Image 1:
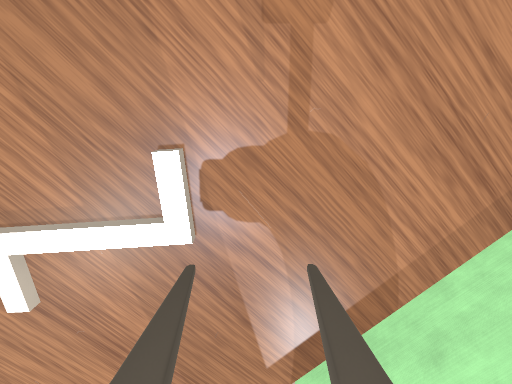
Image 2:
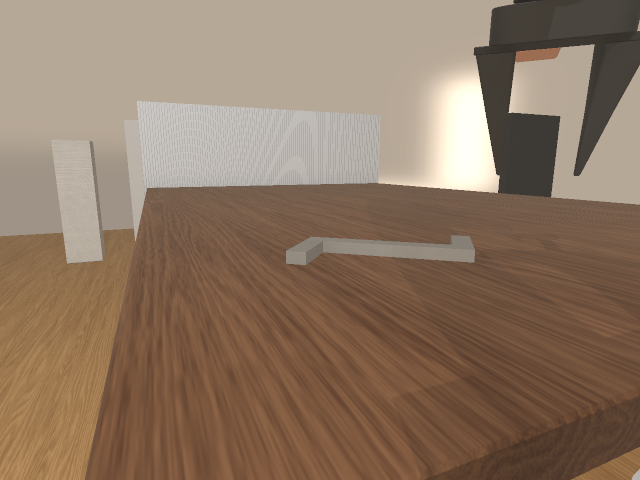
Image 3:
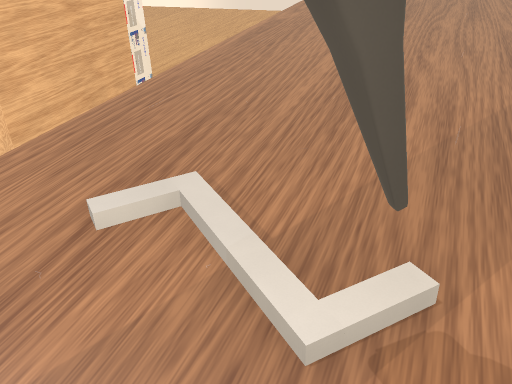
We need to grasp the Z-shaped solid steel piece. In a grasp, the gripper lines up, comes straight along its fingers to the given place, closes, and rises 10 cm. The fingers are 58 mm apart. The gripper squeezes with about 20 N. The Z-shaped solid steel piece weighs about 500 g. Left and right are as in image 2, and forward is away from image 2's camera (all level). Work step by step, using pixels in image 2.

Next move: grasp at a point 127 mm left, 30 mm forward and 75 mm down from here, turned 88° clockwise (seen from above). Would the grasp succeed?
Open fingertips: [383, 255] and [392, 243]
Their height above the table: 5 mm
Way in: clear.
The fingers overlap it by 8 mm from their tips.
Width at the pads: 19 mm
Once gripped, the pads press on it head-on.
Weight: about 500 g
Center of mass: [386, 248]
The pads can hold that.
Answer: Yes
